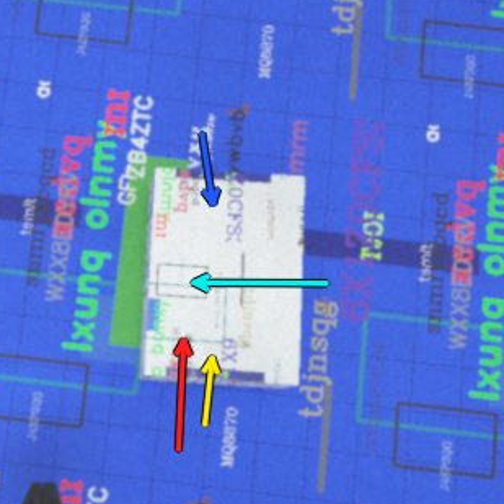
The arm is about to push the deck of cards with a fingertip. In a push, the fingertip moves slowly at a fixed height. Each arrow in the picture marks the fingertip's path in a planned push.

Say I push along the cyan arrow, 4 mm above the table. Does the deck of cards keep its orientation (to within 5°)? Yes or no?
Yes
